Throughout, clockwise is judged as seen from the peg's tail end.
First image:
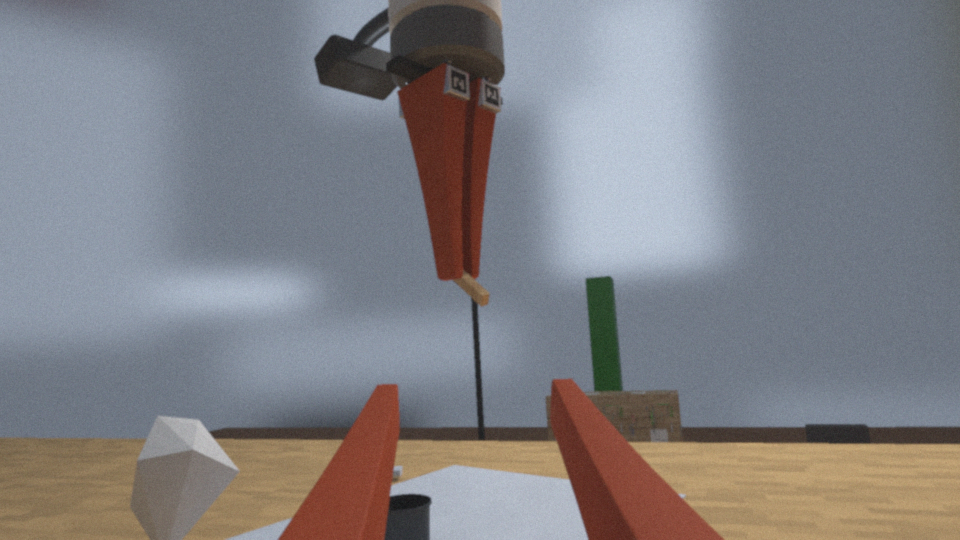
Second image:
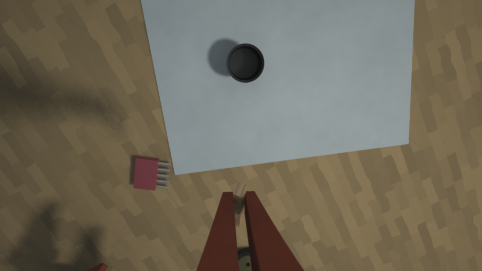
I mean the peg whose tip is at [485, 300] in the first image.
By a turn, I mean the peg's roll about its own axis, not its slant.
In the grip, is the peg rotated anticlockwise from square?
no

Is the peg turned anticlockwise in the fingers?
no
